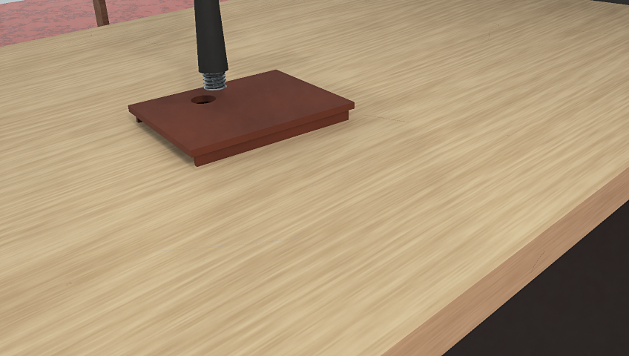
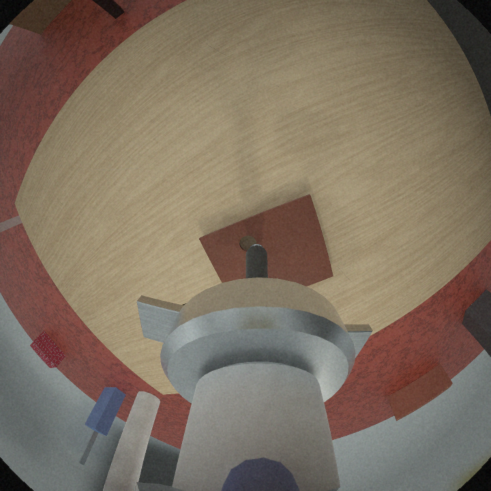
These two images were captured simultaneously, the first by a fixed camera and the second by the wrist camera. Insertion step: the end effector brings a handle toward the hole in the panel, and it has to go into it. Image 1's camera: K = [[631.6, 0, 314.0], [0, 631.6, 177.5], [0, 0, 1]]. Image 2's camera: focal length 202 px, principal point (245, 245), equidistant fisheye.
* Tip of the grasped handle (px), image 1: (215, 87)
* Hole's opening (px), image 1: (203, 99)
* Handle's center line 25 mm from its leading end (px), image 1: (211, 51)
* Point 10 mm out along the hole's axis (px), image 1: (201, 85)
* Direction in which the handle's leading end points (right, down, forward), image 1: [0.04, 0.91, 0.41]
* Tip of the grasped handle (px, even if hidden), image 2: (256, 251)
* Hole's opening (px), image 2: (247, 243)
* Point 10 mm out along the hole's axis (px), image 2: (247, 247)
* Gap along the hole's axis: 8.8 mm
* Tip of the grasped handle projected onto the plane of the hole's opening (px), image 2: (256, 247)
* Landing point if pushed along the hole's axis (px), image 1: (216, 100)
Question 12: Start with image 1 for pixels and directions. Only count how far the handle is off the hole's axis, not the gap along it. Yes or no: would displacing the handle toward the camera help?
No
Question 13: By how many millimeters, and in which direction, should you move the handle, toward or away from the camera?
4.0 mm away from the camera
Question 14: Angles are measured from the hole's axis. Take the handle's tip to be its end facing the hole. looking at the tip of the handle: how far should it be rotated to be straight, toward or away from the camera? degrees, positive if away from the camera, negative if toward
+3°
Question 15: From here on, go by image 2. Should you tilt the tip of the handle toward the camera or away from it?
toward
